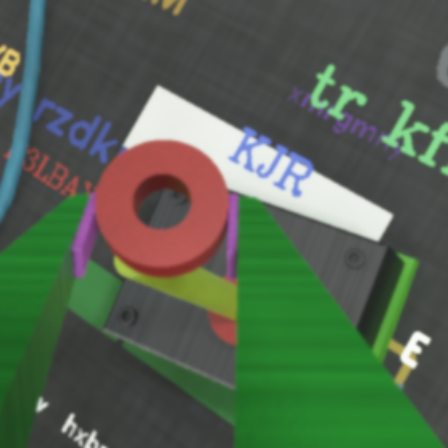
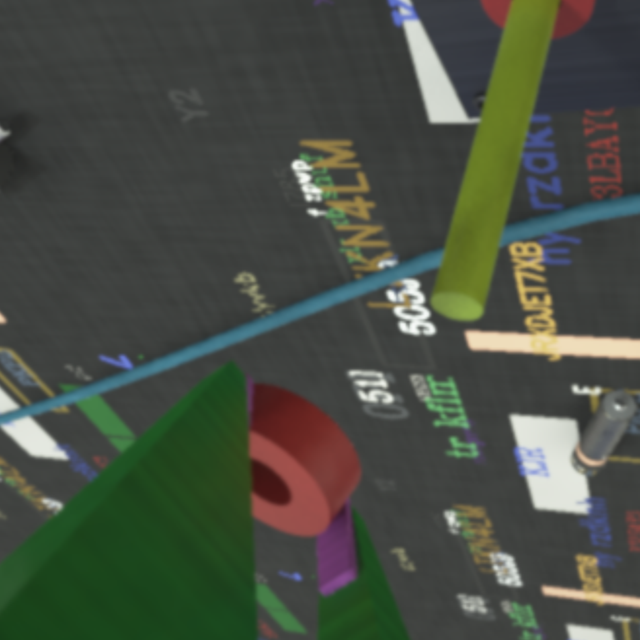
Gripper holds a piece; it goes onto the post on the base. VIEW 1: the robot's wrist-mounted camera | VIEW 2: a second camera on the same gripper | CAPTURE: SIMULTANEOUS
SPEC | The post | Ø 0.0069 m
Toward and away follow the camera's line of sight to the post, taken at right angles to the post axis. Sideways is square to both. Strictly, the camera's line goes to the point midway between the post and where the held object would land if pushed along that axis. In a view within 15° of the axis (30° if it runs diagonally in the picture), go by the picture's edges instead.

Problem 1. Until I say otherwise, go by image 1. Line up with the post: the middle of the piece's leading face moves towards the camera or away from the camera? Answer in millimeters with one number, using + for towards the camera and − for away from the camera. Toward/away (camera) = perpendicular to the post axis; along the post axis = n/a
-17.1
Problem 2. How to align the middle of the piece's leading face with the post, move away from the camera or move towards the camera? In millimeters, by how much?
17.1 mm away
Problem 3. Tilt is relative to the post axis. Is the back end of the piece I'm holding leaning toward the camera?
Yes.
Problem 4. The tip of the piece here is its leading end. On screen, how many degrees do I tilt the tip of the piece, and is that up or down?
11°, up
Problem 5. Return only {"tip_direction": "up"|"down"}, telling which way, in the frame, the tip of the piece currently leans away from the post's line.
{"tip_direction": "down"}
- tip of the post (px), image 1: (133,257)
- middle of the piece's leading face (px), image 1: (165,216)
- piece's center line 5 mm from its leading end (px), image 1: (163,205)
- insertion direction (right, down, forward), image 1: [0.32, 0.28, 0.91]
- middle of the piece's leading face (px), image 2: (296,437)
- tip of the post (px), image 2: (456,306)
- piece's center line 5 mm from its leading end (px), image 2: (271,470)
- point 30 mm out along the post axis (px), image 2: (400,521)
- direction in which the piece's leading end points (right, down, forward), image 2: [0.54, -0.64, 0.55]
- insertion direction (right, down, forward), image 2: [0.29, -0.85, 0.44]
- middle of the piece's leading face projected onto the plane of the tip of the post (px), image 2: (361,228)
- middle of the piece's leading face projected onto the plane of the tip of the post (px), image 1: (238,258)
